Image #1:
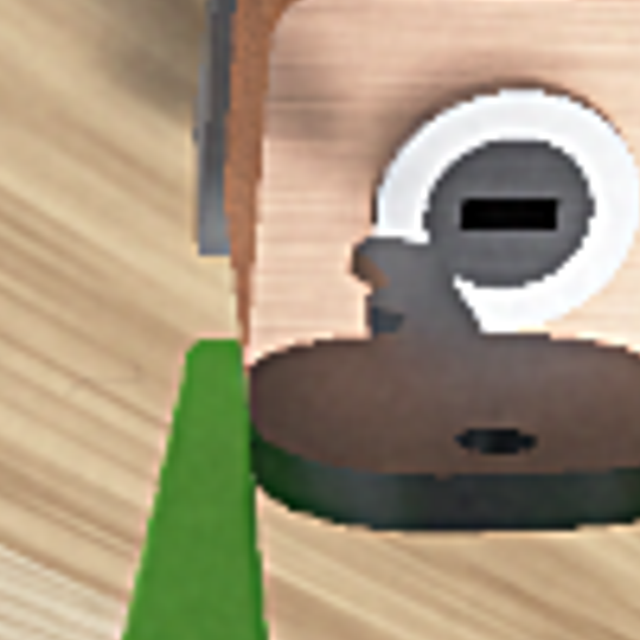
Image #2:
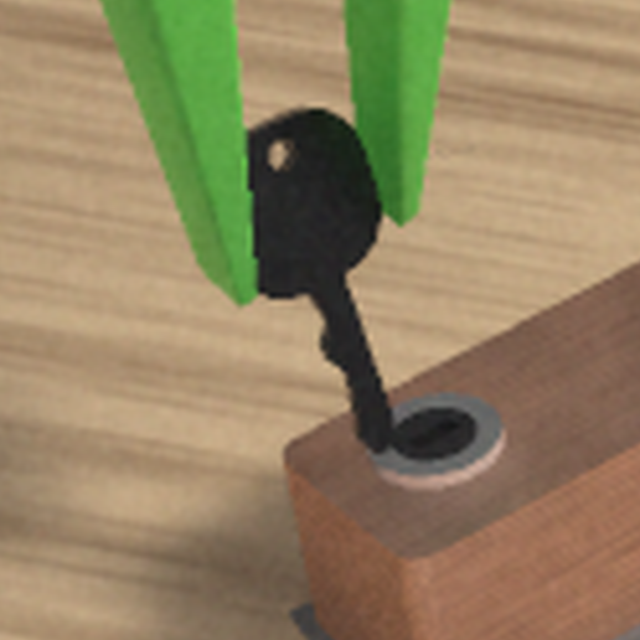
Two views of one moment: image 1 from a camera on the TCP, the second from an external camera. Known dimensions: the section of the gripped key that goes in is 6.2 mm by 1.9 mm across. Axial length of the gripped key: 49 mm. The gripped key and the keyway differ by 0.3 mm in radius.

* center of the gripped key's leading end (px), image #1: (382, 249)
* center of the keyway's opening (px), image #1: (509, 214)
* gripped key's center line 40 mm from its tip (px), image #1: (480, 441)
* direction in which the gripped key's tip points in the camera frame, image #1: [0.02, -0.16, 0.99]
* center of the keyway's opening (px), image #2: (434, 434)
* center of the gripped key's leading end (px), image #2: (381, 451)
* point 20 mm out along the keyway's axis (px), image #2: (412, 313)
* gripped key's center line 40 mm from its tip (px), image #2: (287, 183)
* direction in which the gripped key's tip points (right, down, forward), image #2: [0.31, 0.93, 0.22]
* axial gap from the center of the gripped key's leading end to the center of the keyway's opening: 0.27 cm
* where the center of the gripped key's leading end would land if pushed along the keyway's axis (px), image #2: (384, 467)
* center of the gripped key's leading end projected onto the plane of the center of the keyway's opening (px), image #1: (377, 230)
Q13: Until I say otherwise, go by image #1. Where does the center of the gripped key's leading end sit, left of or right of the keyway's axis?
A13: left
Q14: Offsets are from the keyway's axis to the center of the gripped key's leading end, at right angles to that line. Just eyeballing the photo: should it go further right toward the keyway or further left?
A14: It should go further right.
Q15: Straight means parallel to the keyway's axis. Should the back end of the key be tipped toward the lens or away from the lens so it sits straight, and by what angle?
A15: Away from the lens, 15°
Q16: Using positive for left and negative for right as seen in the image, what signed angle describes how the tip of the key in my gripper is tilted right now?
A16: 5°
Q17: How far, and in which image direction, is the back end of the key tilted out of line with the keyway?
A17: 5° to the right
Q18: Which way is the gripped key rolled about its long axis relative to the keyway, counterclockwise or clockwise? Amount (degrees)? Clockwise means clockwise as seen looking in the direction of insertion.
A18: counterclockwise, 2°
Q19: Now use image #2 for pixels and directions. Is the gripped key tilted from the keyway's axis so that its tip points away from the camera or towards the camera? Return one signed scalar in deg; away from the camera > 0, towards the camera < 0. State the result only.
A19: -14
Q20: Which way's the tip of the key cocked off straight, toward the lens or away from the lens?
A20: Toward
